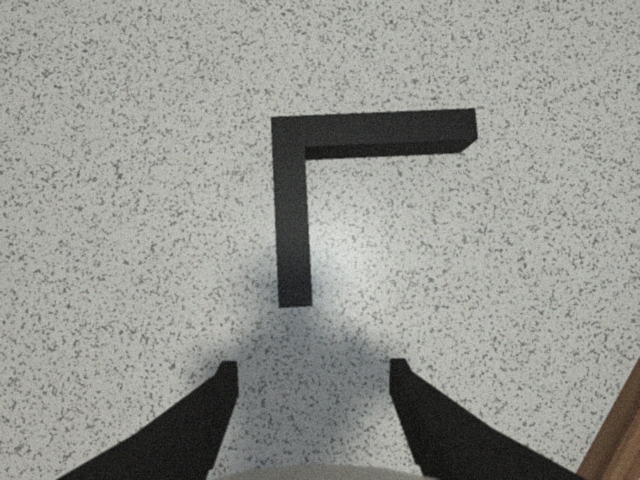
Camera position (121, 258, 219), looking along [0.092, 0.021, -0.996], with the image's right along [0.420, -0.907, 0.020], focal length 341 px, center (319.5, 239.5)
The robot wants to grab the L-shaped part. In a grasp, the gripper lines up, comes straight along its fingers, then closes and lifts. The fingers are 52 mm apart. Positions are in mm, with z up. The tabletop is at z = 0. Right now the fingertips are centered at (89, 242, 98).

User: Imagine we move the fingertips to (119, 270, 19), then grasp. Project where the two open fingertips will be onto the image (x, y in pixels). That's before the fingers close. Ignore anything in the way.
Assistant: (249, 266) and (337, 266)

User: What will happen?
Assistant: It's held firmly, and lifts cleanly.

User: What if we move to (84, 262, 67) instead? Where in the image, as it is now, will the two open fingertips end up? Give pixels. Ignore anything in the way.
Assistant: (209, 346) and (328, 344)
